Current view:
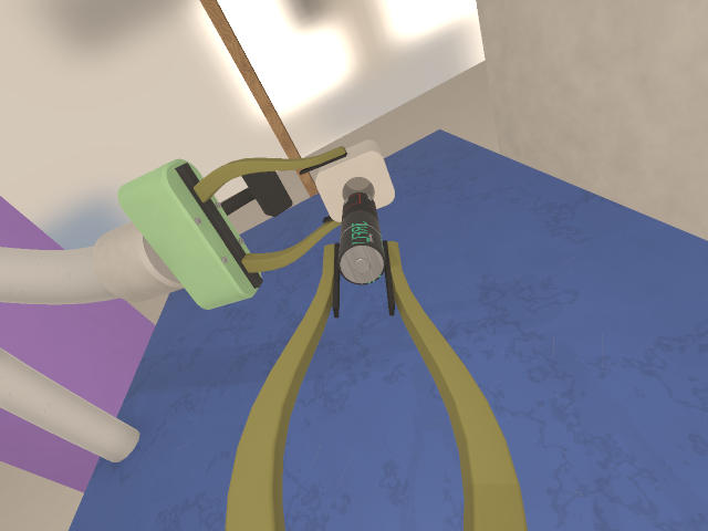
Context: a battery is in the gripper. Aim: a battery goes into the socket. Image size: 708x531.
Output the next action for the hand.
It's lined up and straight, so slide it straight in.
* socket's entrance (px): (358, 193)
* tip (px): (359, 208)
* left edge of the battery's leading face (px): (342, 209)
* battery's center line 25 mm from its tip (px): (360, 225)
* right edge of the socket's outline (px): (374, 192)
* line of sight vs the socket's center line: 16.4°
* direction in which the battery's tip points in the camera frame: [0.01, -0.50, 0.87]
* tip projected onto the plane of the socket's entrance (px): (358, 192)
